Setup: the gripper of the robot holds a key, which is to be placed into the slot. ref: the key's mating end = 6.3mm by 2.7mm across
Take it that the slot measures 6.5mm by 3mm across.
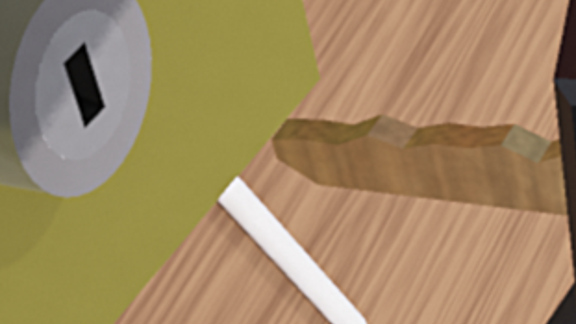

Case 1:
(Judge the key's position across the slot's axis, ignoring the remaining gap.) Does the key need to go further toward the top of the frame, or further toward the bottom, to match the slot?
Further toward the top
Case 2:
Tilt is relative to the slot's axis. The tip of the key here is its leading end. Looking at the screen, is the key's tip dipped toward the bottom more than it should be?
Yes
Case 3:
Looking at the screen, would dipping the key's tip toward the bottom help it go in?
No
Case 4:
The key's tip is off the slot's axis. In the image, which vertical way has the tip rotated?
Down
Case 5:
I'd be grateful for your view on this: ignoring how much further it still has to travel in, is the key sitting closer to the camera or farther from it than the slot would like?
closer
